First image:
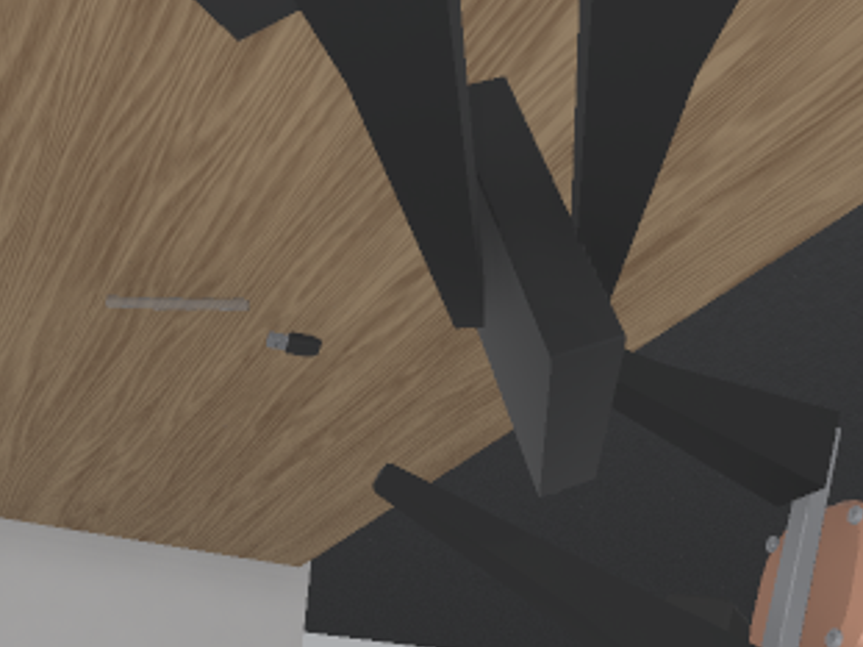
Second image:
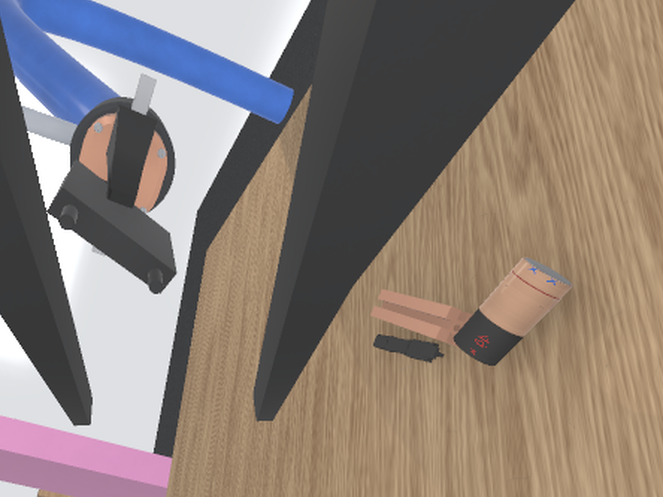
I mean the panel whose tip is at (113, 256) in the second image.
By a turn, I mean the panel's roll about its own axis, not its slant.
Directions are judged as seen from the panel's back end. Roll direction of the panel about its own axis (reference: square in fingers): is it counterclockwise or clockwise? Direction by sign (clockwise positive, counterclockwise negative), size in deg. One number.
-18

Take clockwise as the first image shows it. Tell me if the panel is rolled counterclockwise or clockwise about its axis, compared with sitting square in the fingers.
counterclockwise

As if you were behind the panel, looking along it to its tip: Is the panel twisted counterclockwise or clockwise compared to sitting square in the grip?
counterclockwise

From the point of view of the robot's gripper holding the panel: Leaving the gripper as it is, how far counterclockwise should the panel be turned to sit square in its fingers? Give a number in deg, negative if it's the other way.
-18
